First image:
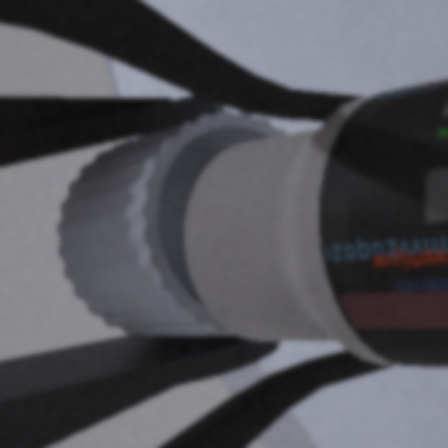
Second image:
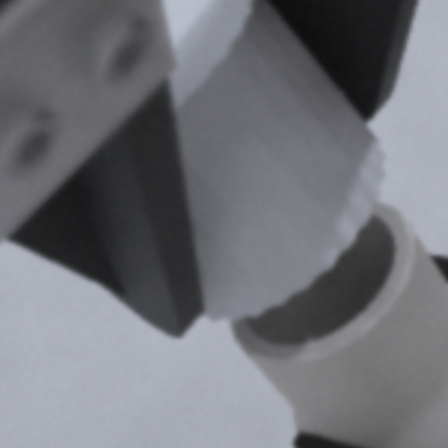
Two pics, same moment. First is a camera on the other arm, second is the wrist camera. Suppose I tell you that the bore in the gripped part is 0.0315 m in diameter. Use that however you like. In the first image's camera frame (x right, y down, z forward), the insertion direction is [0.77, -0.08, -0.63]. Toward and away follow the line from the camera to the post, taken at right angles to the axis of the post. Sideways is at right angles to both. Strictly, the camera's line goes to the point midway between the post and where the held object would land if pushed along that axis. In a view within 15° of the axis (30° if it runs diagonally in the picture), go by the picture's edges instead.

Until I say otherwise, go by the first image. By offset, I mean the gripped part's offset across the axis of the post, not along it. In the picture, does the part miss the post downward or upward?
It misses upward in the picture.

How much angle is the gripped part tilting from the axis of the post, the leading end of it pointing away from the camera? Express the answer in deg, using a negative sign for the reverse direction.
-7

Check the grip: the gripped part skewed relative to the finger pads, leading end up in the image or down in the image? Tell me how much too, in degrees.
4° up

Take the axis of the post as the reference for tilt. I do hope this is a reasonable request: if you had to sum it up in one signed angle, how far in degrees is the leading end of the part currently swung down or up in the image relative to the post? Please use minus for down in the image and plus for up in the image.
+2°

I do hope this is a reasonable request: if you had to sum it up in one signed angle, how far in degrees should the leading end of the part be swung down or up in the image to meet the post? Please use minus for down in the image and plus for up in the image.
-2°

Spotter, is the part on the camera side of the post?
No

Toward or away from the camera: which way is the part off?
Away from the camera
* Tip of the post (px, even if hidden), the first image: [261, 240]
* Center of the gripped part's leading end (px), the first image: [243, 221]
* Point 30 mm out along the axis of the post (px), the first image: [144, 250]
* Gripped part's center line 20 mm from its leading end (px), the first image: [179, 232]
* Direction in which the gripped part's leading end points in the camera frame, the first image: [0.68, -0.11, -0.72]
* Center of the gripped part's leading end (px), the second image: [279, 218]
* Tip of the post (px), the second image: [317, 274]
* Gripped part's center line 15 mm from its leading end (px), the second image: [214, 148]
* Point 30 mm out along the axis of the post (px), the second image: [207, 127]
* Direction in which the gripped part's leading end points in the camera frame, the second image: [0.56, 0.65, 0.51]
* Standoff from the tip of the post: 8.3 mm
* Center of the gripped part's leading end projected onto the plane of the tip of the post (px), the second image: [306, 254]
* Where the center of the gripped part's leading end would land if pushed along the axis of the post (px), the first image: [279, 217]
